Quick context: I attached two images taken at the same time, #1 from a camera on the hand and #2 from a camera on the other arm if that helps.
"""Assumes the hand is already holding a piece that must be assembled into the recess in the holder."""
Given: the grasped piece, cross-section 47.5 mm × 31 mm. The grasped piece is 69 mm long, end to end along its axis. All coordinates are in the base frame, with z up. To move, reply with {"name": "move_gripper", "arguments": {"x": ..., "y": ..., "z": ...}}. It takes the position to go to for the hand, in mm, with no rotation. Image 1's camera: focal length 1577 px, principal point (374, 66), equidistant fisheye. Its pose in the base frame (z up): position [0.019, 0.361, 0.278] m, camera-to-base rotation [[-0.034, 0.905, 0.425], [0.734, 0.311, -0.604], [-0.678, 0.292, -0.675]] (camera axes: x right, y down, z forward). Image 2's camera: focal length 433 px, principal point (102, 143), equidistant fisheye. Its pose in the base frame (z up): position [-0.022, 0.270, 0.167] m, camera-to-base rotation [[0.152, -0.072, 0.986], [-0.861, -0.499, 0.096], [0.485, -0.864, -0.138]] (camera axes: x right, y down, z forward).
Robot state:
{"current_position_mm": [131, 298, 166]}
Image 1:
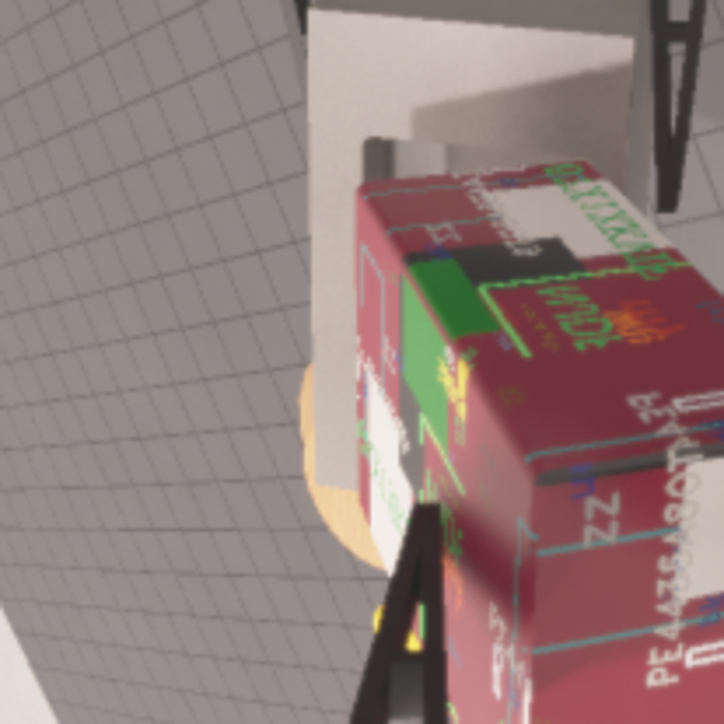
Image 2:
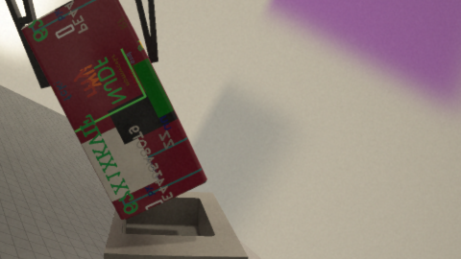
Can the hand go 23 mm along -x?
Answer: {"name": "move_gripper", "arguments": {"x": 108, "y": 298, "z": 166}}
